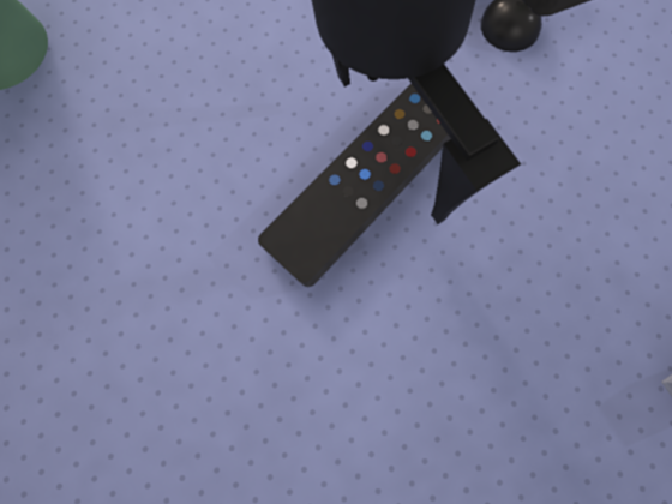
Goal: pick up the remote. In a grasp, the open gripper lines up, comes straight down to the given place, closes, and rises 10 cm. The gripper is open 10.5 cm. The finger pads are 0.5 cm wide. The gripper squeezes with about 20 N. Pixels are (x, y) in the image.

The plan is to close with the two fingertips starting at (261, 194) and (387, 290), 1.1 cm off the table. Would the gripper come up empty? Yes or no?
No
